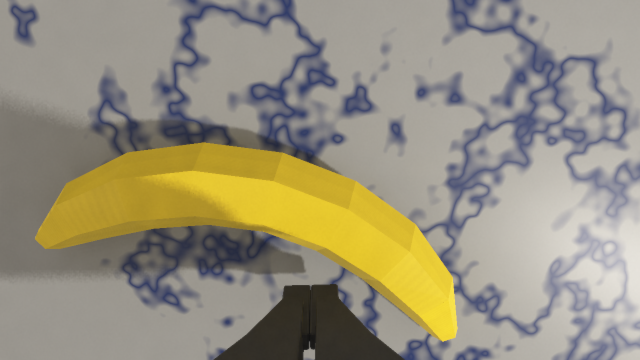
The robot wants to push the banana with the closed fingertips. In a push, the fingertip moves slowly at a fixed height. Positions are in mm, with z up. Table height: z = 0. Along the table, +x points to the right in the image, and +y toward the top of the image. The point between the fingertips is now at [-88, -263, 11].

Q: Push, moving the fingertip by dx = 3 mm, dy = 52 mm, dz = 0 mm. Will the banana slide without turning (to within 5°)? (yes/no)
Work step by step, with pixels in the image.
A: The push goes from [311, 291] to [319, 156].
In the image, it goes mostly up.
The center of mass is at [267, 219].
The push's line passes right of the center of mass.
Pushing up, right of the center of mass, turns it counterclockwise.
Answer: no

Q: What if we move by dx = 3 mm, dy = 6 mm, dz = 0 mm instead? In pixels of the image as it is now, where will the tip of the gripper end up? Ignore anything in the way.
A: [317, 277]

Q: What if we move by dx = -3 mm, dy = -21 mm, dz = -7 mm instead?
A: [304, 330]
